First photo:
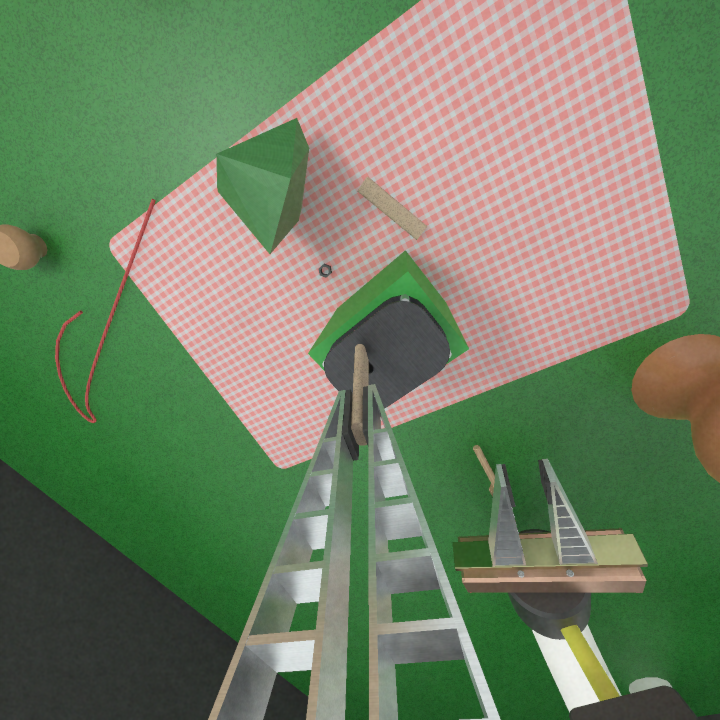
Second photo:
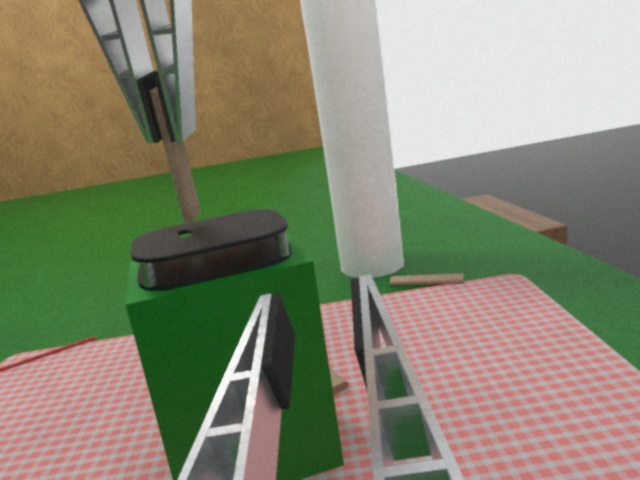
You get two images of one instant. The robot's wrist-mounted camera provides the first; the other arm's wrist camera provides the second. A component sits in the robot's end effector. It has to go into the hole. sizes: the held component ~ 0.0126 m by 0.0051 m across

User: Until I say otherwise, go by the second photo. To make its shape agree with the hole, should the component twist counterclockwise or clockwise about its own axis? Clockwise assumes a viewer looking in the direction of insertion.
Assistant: Counterclockwise
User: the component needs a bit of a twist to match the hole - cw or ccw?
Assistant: ccw
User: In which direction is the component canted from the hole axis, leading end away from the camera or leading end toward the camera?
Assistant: Away
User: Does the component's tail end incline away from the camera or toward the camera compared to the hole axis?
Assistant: Toward
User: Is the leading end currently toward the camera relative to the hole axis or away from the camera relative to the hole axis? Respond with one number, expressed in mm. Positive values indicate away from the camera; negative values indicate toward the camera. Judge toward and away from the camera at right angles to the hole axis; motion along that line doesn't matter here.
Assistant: 7.0
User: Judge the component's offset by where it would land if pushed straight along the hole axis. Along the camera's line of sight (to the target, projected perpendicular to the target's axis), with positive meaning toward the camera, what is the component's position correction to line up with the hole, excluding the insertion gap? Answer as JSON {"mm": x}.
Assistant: {"mm": 7.0}
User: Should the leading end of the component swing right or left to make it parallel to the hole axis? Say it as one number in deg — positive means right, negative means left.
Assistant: -2
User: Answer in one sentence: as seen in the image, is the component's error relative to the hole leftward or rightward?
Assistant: Its error is rightward.
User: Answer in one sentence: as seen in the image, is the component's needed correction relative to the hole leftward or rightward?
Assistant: Its needed correction is leftward.
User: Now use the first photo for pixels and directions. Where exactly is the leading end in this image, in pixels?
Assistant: x=361, y=354
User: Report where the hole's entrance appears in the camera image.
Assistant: x=364, y=364
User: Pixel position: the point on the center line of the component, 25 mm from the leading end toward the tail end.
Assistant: x=361, y=382
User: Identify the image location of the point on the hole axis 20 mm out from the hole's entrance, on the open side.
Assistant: x=360, y=381
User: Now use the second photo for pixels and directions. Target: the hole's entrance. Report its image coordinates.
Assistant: x=184, y=233
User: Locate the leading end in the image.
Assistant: x=192, y=216
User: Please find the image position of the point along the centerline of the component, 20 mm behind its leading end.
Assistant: x=181, y=174
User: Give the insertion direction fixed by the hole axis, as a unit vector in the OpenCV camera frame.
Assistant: [0.14, 0.94, 0.30]
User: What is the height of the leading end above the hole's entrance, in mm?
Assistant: 5.2 mm
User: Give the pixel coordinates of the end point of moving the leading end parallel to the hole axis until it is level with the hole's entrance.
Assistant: x=194, y=227
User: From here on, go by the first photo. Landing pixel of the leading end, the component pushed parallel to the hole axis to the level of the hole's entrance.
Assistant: x=362, y=350
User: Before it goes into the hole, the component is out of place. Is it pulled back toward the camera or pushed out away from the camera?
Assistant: Pulled back
